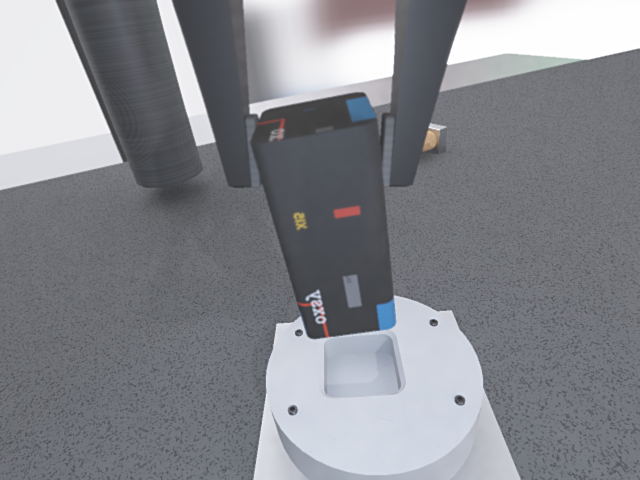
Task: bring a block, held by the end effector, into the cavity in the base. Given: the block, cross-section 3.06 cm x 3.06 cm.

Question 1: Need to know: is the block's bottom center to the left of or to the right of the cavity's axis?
Left
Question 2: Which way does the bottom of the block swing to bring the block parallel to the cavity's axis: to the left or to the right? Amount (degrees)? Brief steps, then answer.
Bottom at [347, 302]
50 mm back along its center line: [324, 177]
If it were straight, that would be at [334, 173]
The difference has a component of 10.5 px to the left
At about 3.46 px/mm, that's 10.5 / 3.46 = 3.0 mm
Its upper end leans asin(3.0 / 50) = 3° that way, so its bottom points to the right
Answer: Left, 3 deg
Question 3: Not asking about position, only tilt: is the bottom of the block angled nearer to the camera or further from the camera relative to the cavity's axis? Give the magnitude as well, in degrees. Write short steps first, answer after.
If it were straight, the block would be seen about 48° from end-on
It's seen about 46° from end-on
Its upper end leans 48 - 46 = 2° nearer to the camera, so its bottom points further from the camera
Answer: Further, 2 deg
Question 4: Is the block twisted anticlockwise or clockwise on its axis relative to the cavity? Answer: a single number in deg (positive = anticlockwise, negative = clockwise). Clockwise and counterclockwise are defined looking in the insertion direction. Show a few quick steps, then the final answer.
Across its bottom, its midline runs from [306, 308] to [390, 296]
Matched to the cavity, that would run from [306, 307] to [390, 297]
So it's rolled about 1° anticlockwise
Answer: +1
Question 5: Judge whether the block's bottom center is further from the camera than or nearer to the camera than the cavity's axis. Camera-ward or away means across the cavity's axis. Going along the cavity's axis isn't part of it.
Nearer
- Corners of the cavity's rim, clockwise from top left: [323, 335], [391, 330], [402, 390], [323, 394]
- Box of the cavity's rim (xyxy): [323, 330, 402, 394]
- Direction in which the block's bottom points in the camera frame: [0.18, 0.81, 0.56]
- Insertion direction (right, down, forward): [0.12, 0.84, 0.53]
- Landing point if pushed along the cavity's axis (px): [356, 382]
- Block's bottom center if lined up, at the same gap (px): [352, 281]
